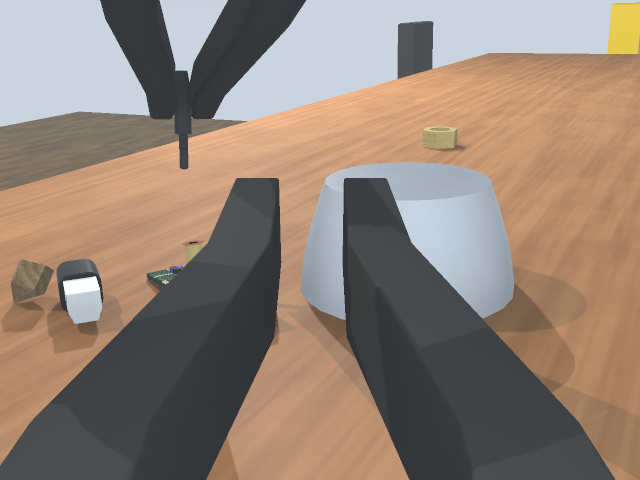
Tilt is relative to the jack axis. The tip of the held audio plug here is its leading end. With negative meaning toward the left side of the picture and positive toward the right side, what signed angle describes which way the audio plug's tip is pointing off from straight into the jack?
-6°
